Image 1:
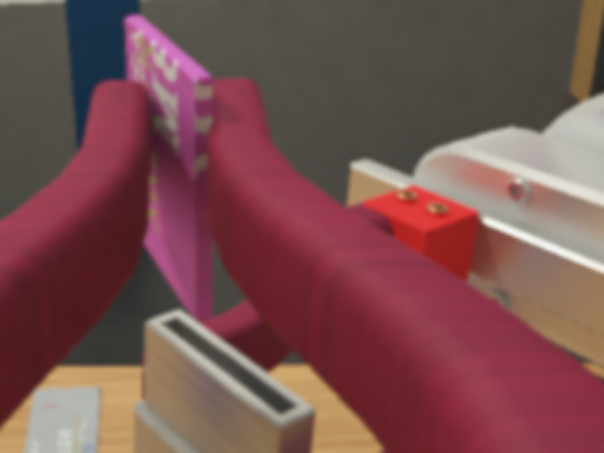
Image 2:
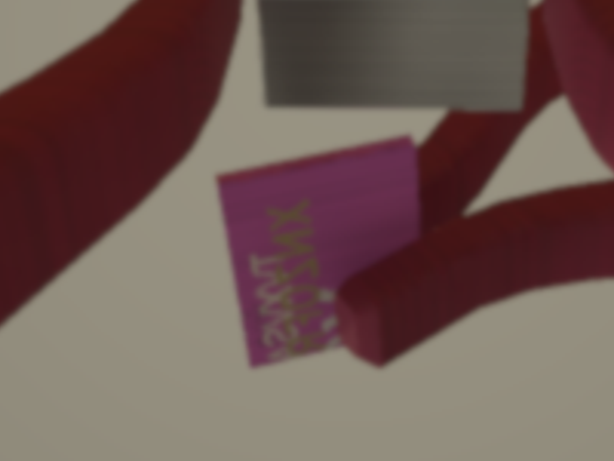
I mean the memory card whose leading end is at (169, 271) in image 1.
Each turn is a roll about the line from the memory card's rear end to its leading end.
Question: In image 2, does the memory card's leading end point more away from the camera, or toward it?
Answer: toward
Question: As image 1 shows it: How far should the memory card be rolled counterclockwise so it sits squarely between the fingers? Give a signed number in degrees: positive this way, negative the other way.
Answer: -20.4
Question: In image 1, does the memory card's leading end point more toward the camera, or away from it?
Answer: away
